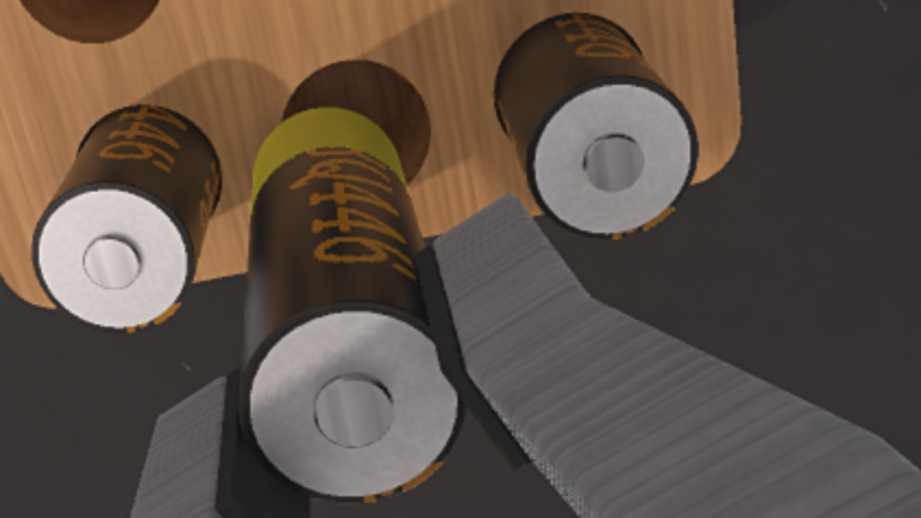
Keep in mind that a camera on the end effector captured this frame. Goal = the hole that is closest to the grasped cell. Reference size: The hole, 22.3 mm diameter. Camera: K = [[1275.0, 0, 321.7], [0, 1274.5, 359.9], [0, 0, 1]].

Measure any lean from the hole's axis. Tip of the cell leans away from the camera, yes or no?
Yes
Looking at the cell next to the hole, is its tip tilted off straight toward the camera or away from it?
Its tip is tilted off away from the camera.
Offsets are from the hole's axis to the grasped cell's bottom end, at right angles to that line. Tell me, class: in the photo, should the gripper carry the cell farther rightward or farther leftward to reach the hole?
It should carry it farther rightward.
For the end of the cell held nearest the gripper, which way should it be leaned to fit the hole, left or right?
left
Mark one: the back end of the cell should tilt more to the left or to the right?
left
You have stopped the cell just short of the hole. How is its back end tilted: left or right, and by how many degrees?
Right, 3°
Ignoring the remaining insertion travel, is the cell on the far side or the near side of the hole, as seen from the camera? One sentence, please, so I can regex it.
It is on the far side.
